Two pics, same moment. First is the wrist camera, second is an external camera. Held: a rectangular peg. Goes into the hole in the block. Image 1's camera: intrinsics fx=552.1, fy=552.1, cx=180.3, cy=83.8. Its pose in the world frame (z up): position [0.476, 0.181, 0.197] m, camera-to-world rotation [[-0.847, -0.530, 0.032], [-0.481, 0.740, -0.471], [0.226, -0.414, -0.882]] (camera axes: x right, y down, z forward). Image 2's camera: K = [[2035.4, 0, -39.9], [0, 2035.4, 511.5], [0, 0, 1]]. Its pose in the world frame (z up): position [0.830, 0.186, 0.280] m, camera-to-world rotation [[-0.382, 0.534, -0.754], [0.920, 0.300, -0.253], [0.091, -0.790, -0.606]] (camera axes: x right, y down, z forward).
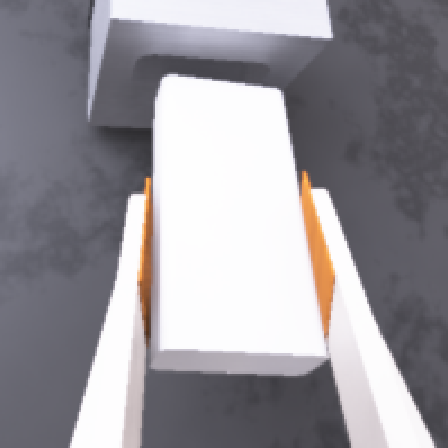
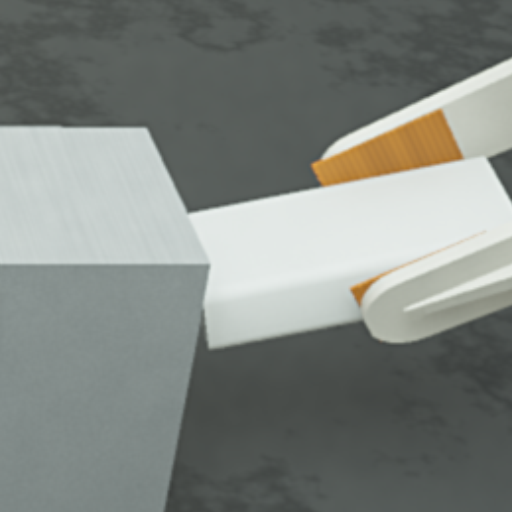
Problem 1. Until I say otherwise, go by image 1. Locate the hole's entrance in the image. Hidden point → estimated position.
x=199, y=74
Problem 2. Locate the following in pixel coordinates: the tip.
x=218, y=100
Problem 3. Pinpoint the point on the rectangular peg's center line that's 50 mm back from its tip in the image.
x=232, y=287
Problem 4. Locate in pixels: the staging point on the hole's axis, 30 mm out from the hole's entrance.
x=205, y=182
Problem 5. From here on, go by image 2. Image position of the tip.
x=192, y=282
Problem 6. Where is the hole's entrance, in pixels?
x=157, y=301
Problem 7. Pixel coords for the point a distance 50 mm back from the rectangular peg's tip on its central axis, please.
x=433, y=235
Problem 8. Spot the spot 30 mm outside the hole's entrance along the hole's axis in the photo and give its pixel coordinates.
x=298, y=300
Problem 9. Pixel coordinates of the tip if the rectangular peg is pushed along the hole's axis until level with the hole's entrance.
x=154, y=282
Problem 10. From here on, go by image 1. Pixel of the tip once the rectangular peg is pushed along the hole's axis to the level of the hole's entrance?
x=216, y=72
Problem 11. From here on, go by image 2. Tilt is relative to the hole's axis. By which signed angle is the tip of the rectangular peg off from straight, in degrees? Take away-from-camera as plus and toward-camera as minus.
+12°
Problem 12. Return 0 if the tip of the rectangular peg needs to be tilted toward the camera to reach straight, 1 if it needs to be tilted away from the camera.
0
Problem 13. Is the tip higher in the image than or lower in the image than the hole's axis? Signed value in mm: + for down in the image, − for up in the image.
-4
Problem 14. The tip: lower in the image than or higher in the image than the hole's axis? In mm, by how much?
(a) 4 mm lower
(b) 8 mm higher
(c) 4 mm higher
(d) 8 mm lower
c
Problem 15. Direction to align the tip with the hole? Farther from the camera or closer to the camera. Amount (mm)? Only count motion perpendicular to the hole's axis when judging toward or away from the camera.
Closer, 2 mm
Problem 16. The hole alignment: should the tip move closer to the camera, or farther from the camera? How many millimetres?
Closer, 2 mm
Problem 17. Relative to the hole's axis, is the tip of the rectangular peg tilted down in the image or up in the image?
Down
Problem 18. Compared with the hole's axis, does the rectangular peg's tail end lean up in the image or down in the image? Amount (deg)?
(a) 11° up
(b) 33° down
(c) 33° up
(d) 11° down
a
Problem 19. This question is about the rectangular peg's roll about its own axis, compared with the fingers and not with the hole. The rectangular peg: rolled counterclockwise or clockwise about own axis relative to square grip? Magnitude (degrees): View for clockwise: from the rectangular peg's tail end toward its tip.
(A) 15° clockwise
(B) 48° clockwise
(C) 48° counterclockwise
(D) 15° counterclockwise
A
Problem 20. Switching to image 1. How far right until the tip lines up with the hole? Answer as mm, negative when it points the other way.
-5
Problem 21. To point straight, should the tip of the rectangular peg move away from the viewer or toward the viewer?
toward
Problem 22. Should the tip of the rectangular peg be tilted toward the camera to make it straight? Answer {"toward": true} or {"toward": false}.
{"toward": true}
